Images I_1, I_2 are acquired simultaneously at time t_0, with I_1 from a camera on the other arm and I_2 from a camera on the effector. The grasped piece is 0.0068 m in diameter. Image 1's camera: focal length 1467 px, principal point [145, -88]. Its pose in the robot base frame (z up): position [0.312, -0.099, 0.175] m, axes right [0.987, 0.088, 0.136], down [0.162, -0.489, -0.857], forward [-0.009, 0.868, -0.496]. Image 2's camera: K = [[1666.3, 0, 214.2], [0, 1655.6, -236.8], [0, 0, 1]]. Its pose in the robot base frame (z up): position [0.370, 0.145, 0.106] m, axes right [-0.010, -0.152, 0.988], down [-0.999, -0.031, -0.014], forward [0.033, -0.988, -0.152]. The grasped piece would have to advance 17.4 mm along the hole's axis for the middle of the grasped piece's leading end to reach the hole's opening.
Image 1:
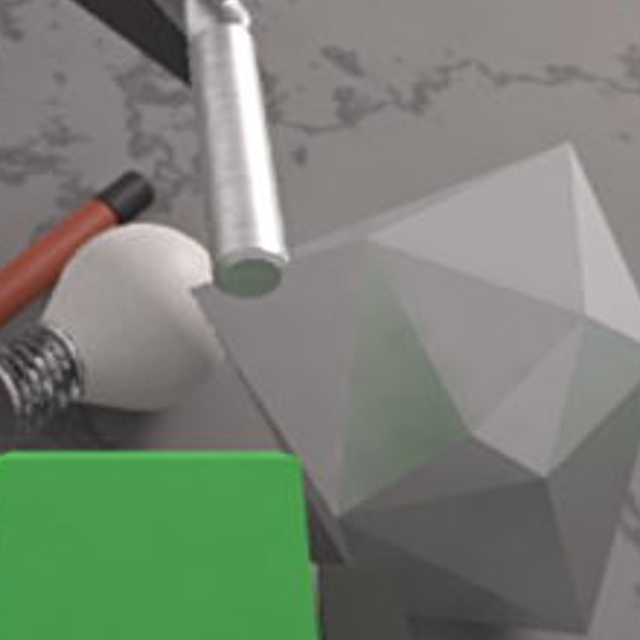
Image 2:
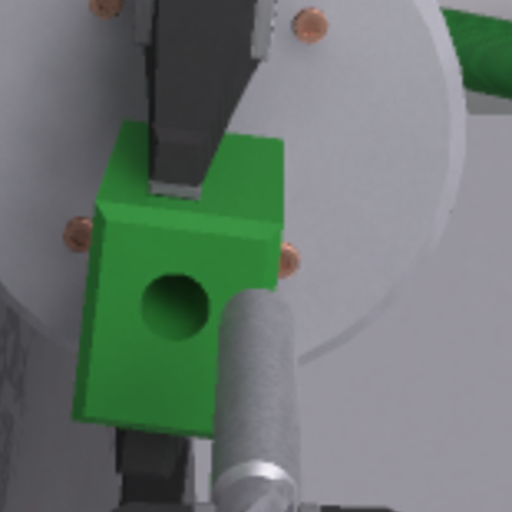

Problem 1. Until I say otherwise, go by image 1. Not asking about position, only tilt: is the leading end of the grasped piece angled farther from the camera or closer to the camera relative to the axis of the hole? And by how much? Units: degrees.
1° farther

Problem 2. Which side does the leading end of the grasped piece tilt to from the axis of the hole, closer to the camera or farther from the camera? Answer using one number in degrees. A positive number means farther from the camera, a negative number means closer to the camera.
1

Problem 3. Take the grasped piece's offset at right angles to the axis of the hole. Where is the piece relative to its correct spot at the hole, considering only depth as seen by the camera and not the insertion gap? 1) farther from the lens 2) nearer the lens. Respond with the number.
2

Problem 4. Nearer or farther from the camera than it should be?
nearer

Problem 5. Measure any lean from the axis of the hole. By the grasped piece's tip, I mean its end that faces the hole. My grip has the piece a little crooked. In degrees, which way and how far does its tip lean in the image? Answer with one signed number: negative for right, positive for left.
-3°

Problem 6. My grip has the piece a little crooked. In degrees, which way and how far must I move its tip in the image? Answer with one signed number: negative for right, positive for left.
3°
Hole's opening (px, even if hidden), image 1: [173, 514]
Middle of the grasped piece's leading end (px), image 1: [251, 278]
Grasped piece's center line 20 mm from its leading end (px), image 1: [229, 113]
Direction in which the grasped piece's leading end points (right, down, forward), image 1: [0.05, 0.61, -0.79]
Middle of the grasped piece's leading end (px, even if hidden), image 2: [257, 320]
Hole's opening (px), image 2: [175, 307]
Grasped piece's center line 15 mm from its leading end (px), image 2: [256, 405]
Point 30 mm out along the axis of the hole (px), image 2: [150, 451]
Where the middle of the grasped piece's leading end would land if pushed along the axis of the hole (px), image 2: [260, 250]
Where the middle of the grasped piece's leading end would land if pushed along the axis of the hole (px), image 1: [264, 457]

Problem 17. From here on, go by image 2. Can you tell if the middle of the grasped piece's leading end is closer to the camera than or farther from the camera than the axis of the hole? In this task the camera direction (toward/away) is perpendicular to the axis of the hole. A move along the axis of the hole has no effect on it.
Closer

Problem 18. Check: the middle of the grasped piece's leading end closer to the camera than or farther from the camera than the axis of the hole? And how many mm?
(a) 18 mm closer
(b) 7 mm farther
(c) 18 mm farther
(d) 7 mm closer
d
